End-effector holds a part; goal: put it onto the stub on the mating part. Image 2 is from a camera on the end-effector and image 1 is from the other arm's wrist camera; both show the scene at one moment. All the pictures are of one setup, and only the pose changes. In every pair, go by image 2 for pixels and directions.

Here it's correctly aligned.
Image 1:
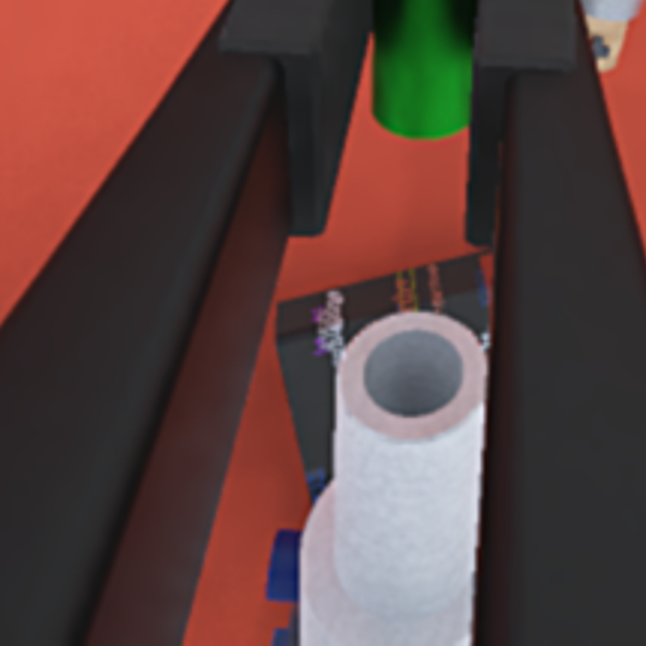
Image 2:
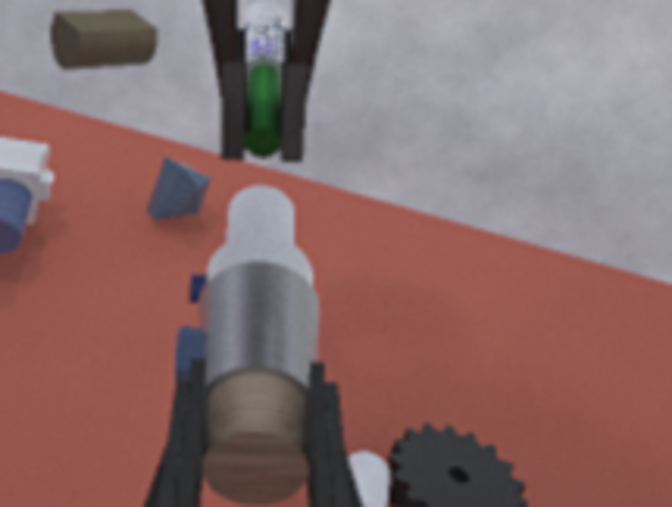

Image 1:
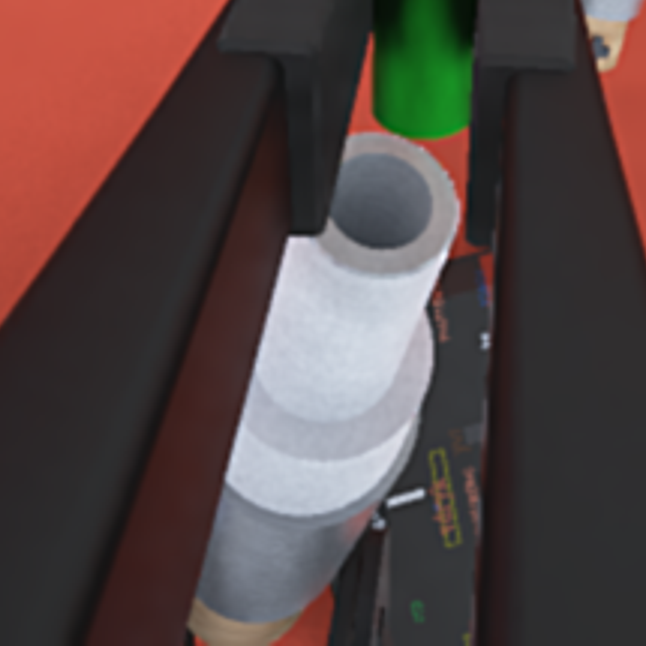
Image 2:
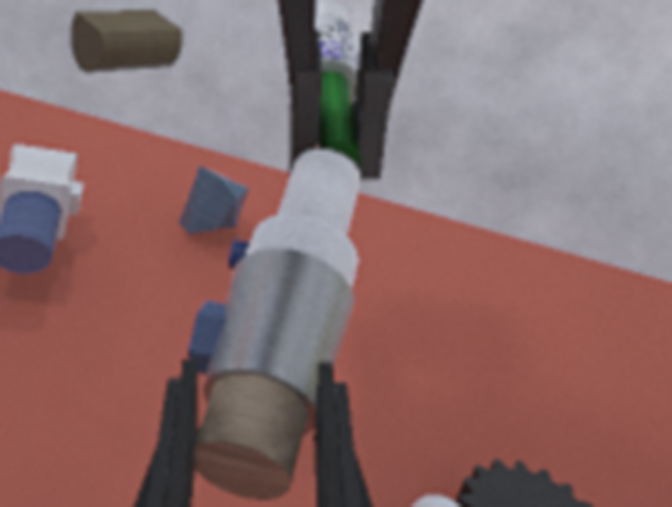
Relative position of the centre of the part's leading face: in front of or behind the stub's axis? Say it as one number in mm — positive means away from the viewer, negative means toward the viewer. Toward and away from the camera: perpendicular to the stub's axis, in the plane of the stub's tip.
-2.1

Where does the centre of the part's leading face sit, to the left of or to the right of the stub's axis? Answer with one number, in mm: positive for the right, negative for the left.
-3.2
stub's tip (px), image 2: [340, 159]

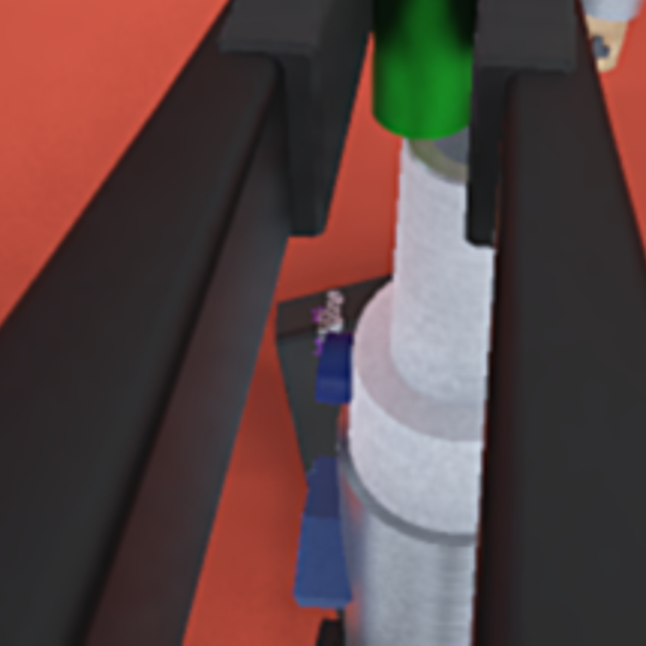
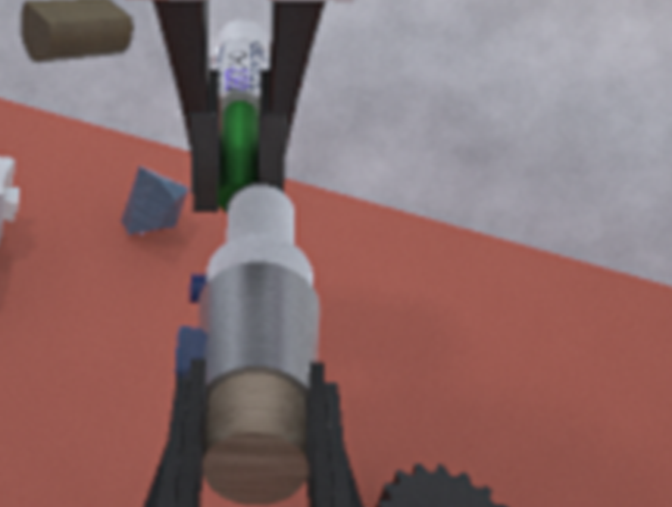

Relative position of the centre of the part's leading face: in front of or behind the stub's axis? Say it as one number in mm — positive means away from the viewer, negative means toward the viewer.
1.0

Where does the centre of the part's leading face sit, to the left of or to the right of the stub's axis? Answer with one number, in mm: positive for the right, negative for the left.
5.3
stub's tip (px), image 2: [237, 199]

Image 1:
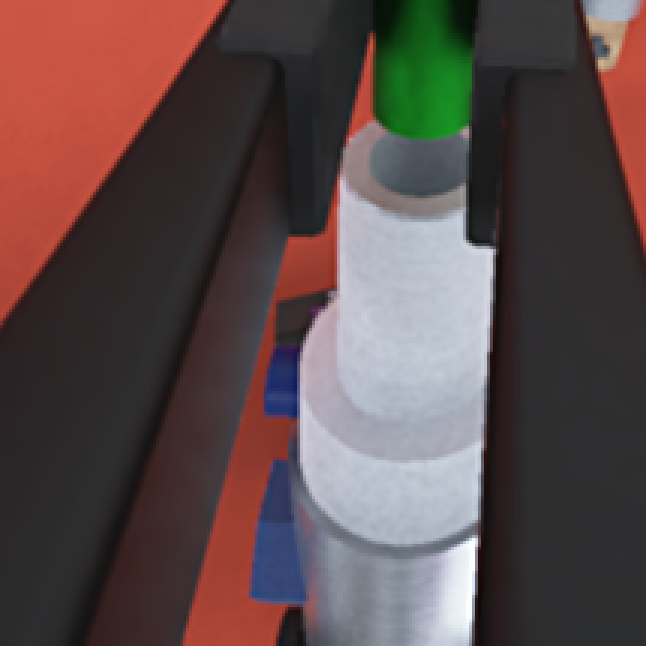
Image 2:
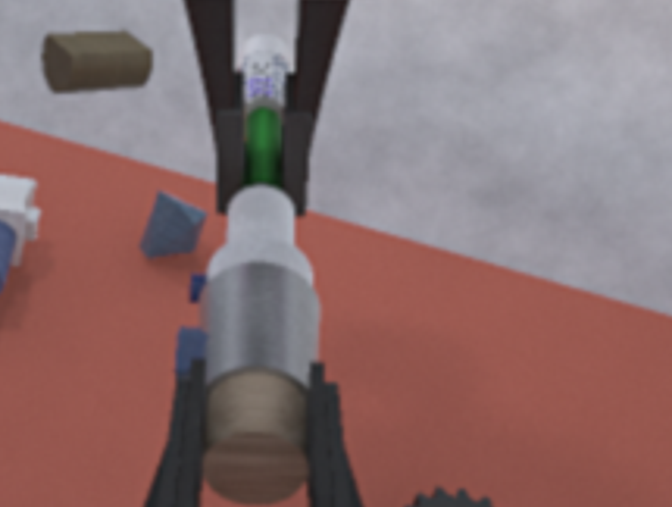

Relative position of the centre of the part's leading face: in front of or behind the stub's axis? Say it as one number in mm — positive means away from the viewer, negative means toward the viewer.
0.0

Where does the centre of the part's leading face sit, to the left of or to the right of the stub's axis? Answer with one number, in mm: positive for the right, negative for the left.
0.0
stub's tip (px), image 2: [261, 198]

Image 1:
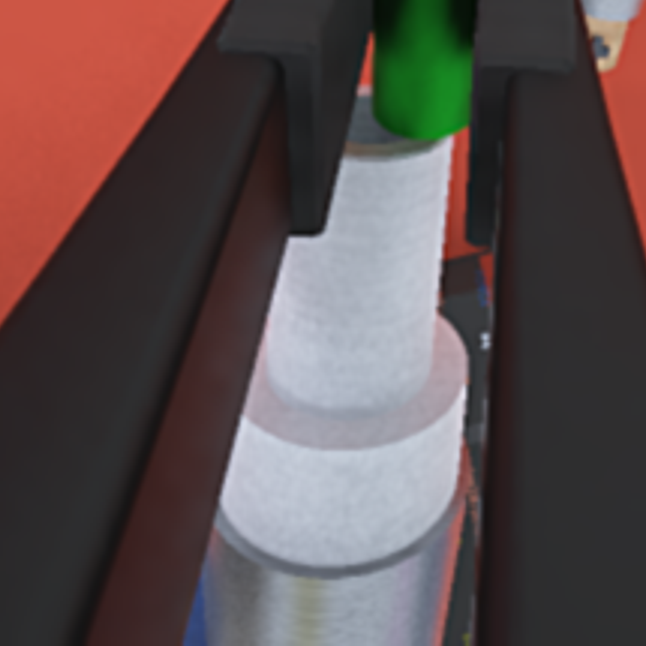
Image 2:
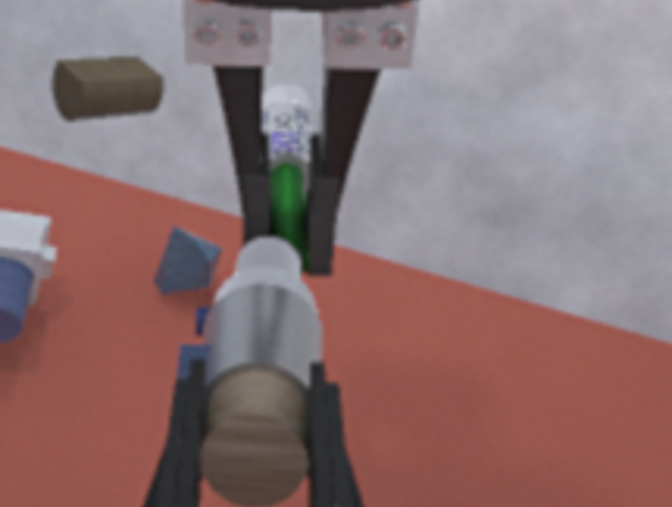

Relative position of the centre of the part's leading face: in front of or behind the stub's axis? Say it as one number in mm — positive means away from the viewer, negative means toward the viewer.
-0.2

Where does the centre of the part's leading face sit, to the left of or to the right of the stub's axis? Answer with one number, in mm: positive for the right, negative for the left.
-4.6
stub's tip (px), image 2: [288, 262]

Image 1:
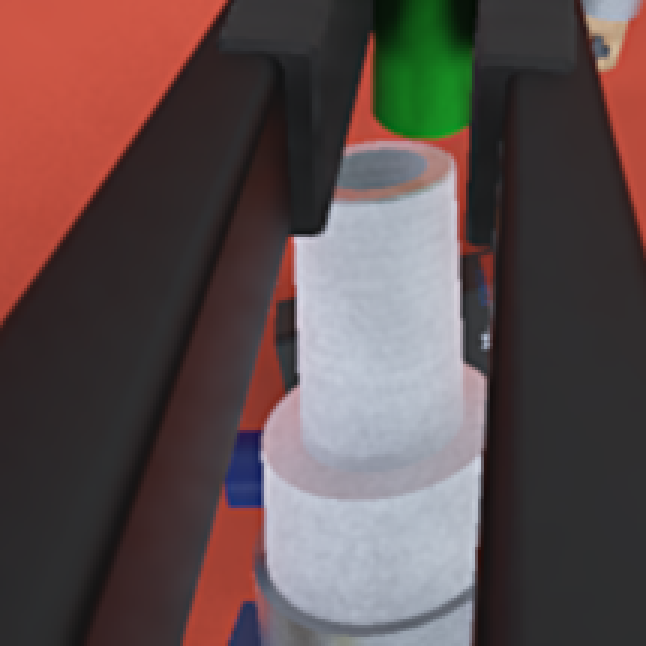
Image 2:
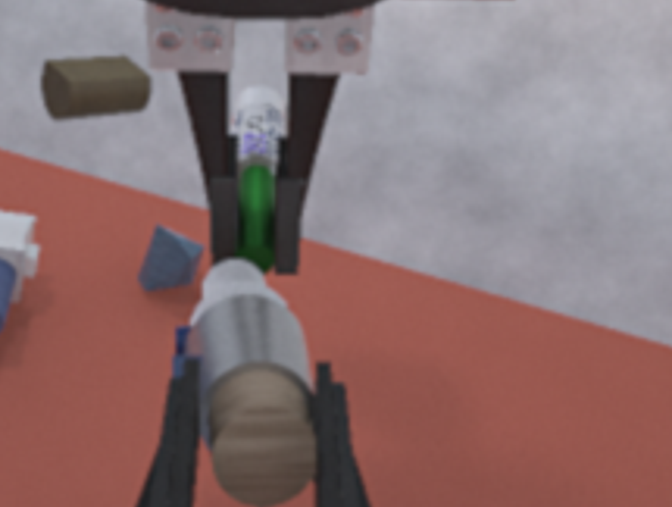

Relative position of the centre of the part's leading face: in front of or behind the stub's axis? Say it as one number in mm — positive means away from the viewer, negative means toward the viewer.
1.8

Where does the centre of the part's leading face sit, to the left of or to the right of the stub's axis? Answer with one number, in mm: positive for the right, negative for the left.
-4.4
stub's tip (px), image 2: [254, 261]
